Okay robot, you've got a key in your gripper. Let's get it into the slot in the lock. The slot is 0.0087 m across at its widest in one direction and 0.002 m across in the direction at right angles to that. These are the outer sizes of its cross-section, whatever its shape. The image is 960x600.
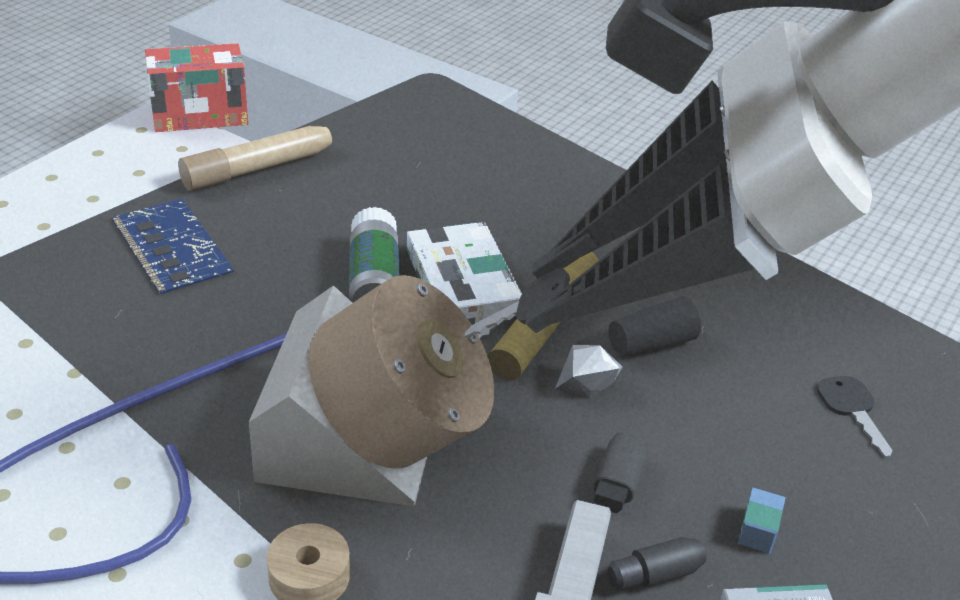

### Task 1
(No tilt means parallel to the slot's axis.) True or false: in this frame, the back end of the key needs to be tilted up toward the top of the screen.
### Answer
True
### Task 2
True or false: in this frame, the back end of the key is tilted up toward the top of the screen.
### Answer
False
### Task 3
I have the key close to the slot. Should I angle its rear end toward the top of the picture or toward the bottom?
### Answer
Top
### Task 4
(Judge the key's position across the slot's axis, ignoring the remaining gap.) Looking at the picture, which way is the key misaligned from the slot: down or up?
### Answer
Down
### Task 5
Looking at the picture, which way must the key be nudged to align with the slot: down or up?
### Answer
Up
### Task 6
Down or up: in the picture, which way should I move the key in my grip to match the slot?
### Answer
up
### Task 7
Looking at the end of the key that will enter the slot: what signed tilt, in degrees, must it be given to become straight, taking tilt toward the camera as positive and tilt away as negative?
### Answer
3°
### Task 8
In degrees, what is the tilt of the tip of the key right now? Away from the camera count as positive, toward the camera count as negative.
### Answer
+3°
